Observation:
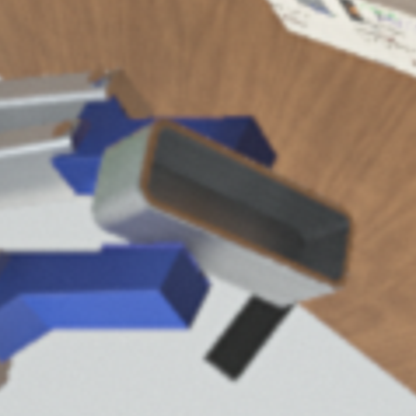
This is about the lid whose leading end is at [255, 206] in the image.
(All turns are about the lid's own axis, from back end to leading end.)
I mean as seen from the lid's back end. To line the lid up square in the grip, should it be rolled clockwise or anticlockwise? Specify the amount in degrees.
anticlockwise, 17°
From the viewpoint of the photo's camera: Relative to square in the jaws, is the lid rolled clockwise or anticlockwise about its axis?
anticlockwise
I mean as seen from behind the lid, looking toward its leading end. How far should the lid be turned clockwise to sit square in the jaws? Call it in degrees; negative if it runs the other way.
-17
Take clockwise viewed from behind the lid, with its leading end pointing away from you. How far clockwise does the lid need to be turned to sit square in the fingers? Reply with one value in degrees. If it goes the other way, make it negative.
-17
